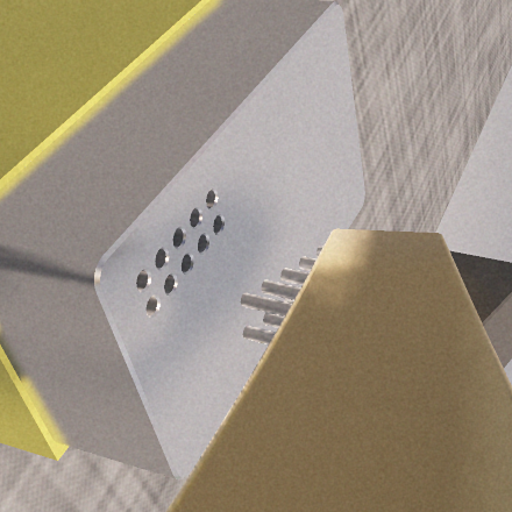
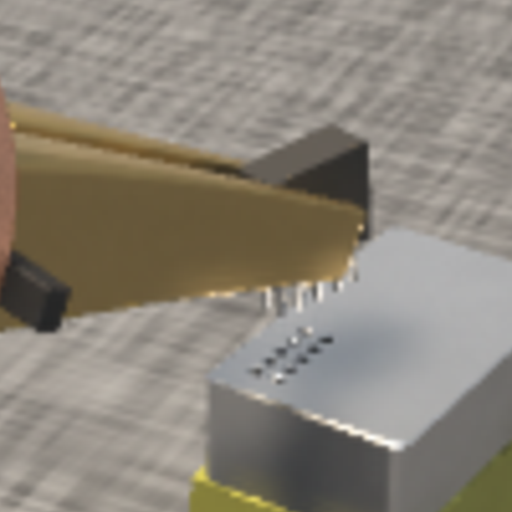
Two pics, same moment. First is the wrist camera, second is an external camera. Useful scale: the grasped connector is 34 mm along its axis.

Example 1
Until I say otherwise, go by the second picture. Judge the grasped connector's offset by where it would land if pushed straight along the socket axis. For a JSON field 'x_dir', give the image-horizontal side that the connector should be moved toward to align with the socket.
left
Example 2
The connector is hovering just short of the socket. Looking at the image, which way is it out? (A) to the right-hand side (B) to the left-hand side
A
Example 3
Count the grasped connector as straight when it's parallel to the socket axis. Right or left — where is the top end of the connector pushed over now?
It is pushed over to the left.
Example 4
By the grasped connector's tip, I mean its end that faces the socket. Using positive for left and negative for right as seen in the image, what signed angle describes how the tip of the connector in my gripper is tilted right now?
-4.9°
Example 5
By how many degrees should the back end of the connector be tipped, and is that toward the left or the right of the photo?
4.9°, toward the right.
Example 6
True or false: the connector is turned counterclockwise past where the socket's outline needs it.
False
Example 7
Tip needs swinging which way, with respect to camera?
Toward the camera.
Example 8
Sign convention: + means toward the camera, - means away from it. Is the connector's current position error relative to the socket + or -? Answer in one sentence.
The error is +.
